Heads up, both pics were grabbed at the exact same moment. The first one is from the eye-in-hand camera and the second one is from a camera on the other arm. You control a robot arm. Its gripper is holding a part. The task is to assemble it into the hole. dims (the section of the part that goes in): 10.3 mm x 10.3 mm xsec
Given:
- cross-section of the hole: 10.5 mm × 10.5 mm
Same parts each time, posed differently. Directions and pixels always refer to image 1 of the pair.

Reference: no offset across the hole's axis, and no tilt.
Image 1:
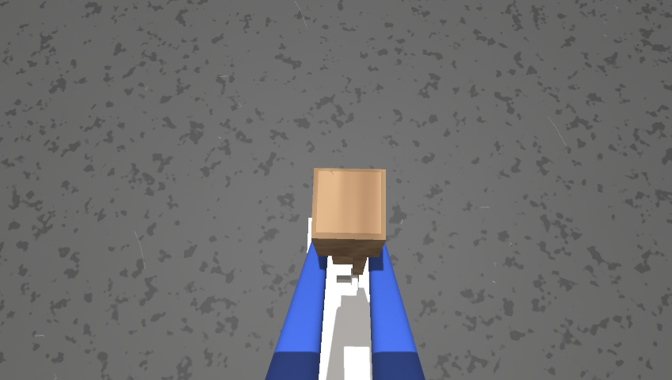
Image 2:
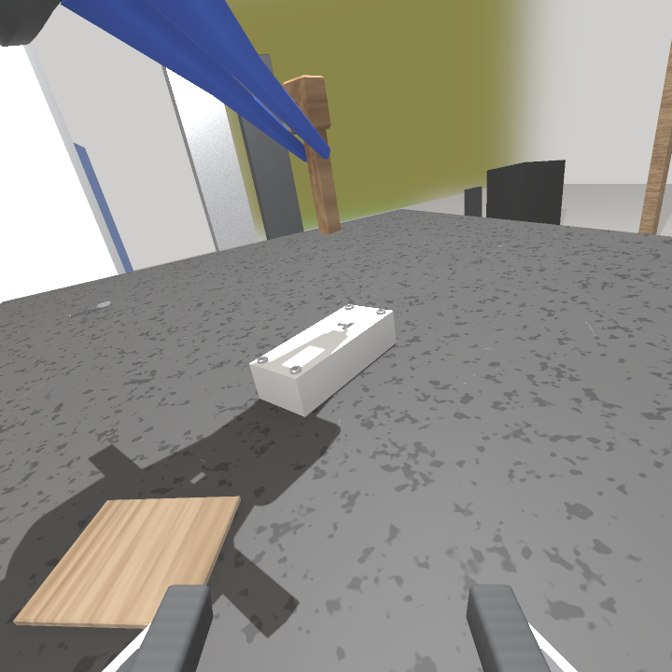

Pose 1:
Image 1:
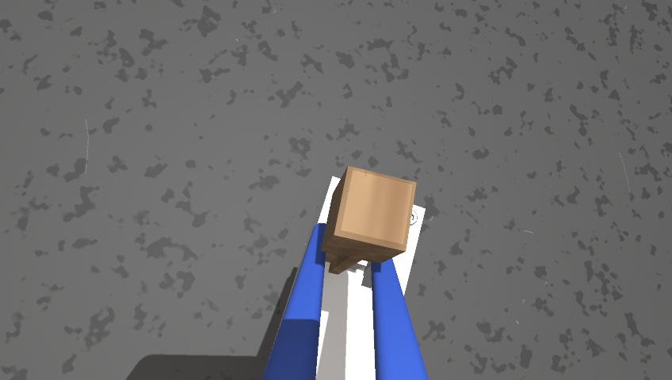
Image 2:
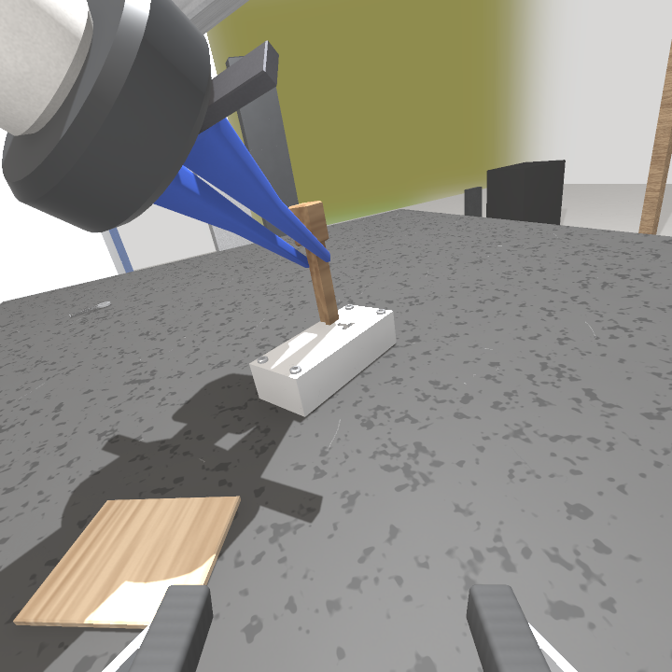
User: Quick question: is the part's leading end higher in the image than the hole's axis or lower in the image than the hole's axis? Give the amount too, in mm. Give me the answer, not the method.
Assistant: higher, 4.1 mm
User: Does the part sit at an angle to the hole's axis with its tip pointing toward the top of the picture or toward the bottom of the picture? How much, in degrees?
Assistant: down, 1.5°
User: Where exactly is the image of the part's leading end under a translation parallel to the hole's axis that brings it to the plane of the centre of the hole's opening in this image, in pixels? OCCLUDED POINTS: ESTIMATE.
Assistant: (326, 257)
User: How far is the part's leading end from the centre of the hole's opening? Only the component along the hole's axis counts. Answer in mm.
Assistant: 0.4 mm

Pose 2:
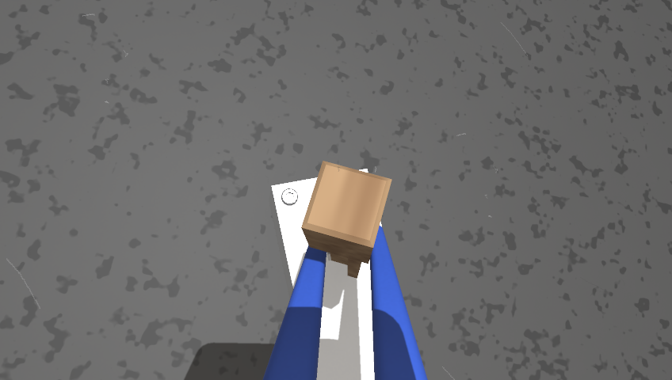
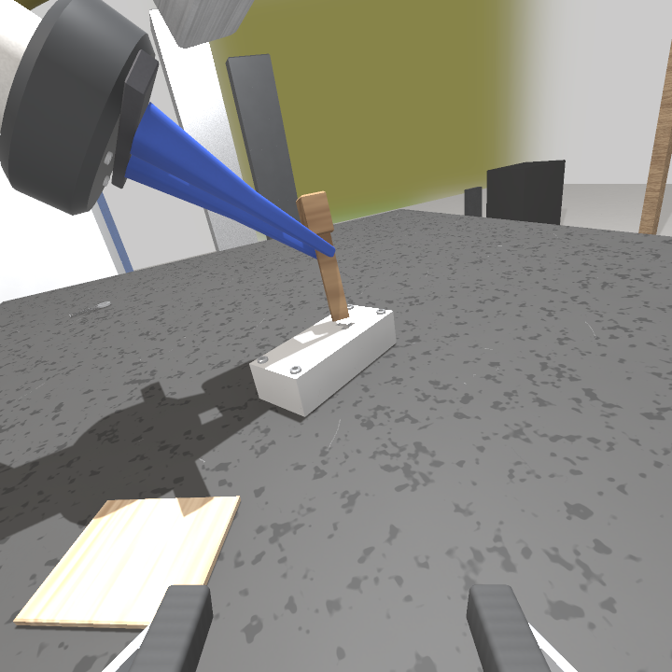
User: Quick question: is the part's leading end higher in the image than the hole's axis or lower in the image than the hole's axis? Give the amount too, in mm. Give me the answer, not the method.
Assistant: lower, 3.1 mm
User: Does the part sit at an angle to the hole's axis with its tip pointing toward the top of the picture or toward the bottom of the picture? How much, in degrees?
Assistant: down, 3.4°
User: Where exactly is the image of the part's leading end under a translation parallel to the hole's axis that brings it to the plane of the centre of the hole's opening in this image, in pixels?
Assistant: (343, 261)
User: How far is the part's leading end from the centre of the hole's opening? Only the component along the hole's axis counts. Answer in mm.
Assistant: 5.8 mm

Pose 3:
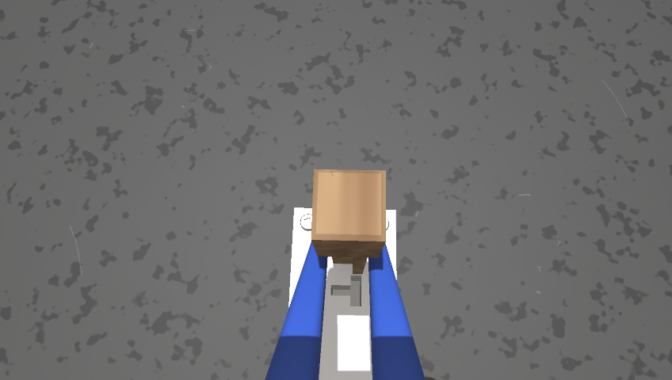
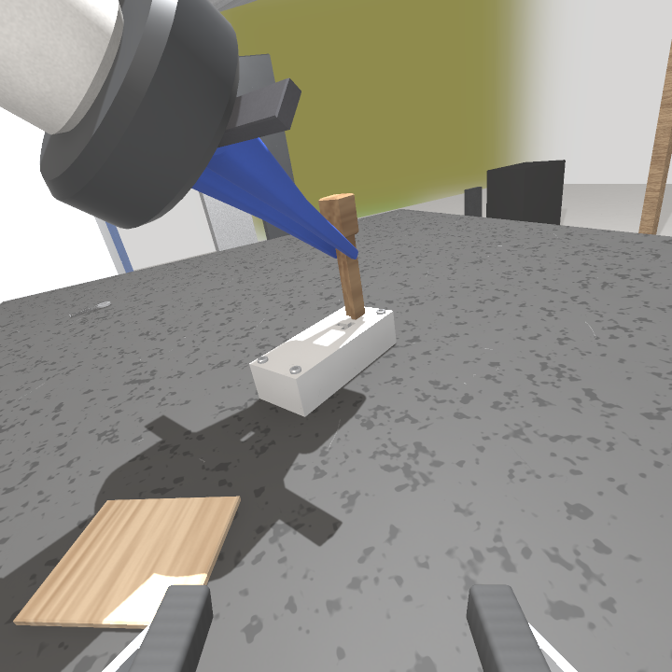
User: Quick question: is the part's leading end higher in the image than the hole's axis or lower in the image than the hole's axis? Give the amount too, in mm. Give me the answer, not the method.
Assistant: higher, 10.6 mm
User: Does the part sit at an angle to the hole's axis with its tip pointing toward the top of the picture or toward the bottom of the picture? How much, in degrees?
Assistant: 0.0°
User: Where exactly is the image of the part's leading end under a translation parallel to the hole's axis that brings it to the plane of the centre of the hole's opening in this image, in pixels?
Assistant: (347, 260)
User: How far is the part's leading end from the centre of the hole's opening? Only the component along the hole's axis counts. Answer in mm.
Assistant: 2.0 mm
